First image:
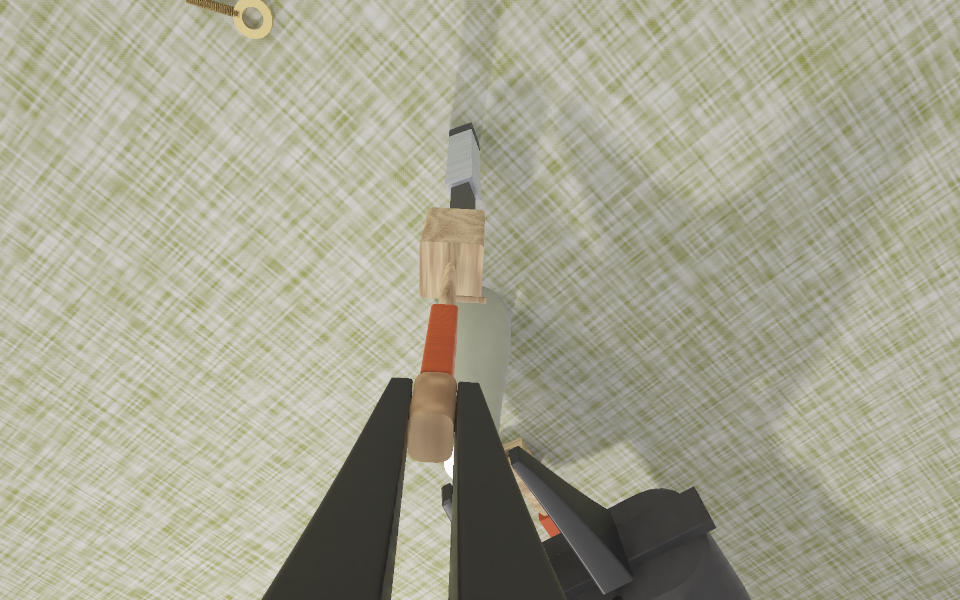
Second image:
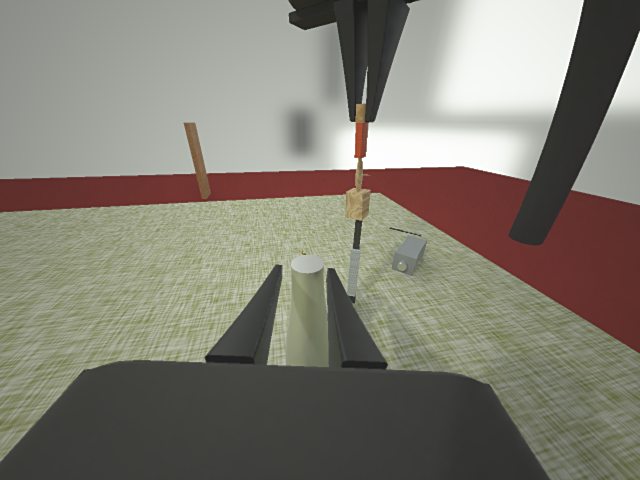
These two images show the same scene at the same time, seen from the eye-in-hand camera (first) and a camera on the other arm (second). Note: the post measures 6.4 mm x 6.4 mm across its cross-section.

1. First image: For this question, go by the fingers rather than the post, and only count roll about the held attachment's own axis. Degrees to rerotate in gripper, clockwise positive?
+2°
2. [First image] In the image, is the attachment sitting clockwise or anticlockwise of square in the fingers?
anticlockwise
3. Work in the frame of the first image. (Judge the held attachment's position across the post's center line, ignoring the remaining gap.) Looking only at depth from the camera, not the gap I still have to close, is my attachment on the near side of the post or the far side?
It's on the far side.
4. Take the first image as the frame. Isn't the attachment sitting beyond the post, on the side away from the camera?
Yes
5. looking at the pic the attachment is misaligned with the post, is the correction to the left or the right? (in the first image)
to the right
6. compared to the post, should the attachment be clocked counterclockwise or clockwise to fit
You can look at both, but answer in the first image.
counterclockwise
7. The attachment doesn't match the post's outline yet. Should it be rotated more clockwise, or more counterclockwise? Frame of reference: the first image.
It should be rotated more counterclockwise.
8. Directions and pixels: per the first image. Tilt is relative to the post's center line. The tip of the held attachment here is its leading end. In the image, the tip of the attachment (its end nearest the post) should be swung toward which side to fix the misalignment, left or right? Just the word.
left
